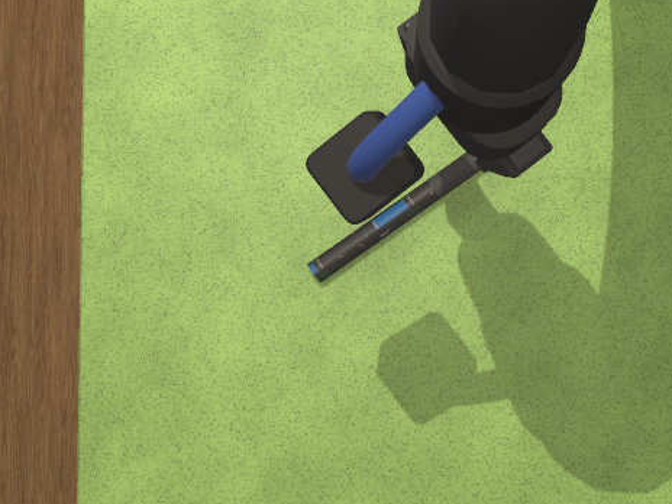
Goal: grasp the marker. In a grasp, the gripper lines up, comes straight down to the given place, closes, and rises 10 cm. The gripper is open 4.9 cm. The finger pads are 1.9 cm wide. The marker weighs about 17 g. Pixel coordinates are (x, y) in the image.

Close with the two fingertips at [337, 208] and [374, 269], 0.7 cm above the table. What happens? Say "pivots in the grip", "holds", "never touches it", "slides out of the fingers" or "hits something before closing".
holds
